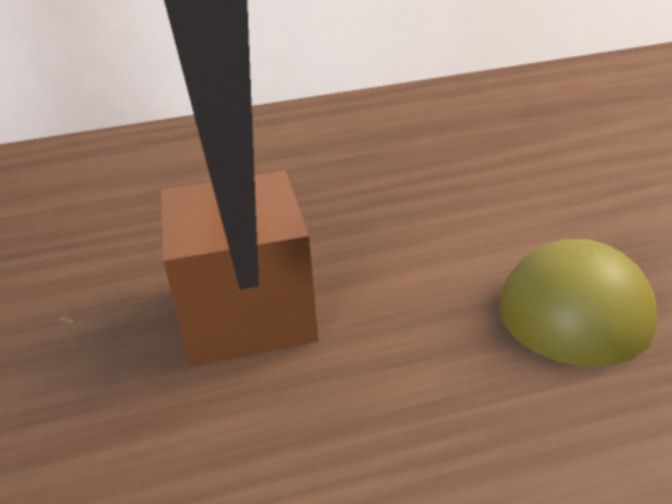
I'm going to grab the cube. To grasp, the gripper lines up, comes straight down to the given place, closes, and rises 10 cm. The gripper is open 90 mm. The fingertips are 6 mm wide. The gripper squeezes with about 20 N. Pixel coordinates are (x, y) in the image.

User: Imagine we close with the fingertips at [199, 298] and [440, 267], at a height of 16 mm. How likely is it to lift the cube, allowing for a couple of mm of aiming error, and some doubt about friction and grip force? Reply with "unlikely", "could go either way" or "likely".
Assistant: unlikely
